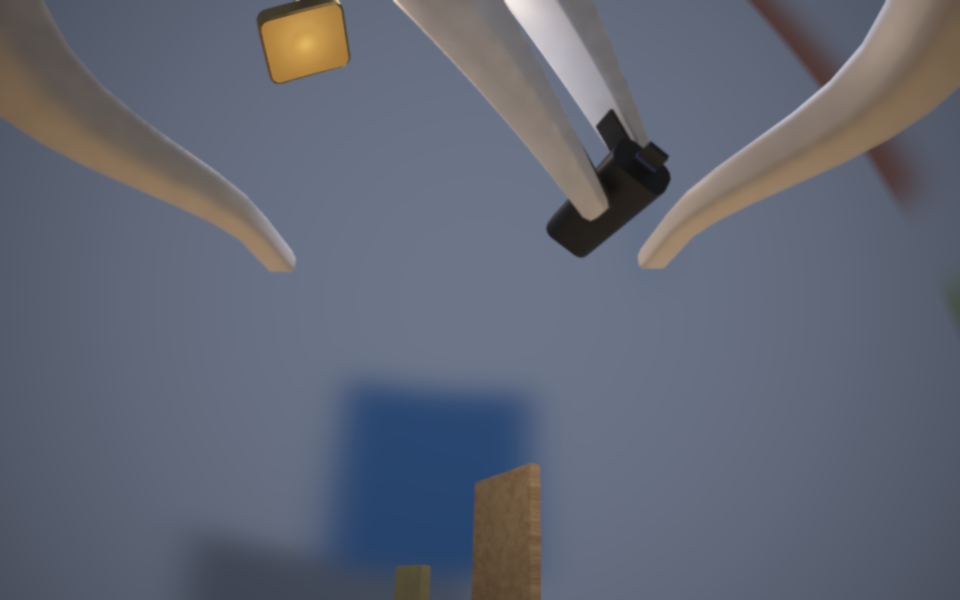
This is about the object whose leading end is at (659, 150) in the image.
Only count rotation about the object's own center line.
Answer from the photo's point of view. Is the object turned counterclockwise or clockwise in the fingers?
Counterclockwise
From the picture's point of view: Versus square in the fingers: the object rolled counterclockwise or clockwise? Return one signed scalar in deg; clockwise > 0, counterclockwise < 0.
-30
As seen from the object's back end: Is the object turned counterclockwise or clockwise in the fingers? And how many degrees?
30 deg clockwise
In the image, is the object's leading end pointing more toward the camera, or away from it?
Toward
